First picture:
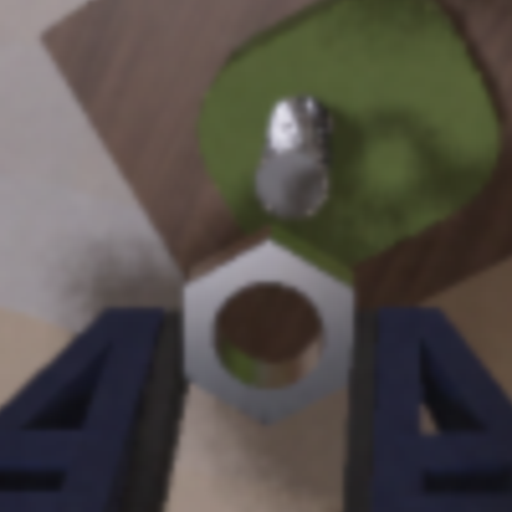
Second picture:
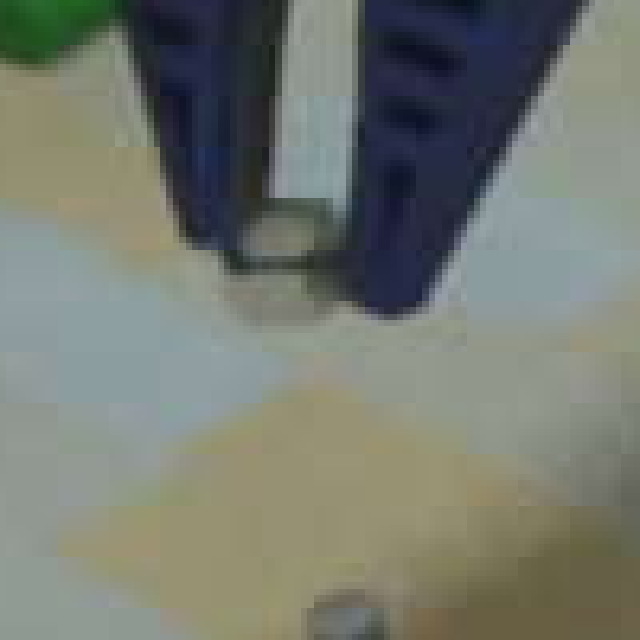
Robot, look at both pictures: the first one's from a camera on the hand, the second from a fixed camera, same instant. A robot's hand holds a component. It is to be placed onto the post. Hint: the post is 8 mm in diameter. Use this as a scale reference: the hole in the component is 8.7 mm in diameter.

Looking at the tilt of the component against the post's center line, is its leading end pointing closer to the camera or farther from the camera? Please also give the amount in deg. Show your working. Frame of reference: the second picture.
Leading end at [293, 290]
10 mm back along its center line: [273, 208]
If it were straight, that would be at [280, 205]
The difference has a component of 2.3 px closer to the camera
At about 5.18 px/mm, that's 2.3 / 5.18 = 0.4 mm
Its back end leans asin(0.4 / 10) = 2° that way, so its leading end points farther from the camera
Final answer: Farther, 2 degrees

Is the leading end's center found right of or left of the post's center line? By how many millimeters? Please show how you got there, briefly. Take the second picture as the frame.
Leading end at [293, 290], post at [343, 610]
Gap along the axis ≈ 39.6 mm
Pushed straight on, it lands at [342, 609]
Its miss has a component of 1.0 px left
Scale that way ≈ 9.85 px/mm
Offset = 1.0 / 9.85 = 0.1 mm
Final answer: Left, 0.1 mm
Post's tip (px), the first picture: [291, 185]
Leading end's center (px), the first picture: [271, 312]
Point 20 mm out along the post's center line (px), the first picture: [281, 239]
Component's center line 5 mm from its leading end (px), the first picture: [269, 329]
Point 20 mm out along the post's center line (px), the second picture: [319, 451]
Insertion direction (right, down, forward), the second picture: [0.00, 0.83, 0.55]
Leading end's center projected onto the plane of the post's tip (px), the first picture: [292, 185]
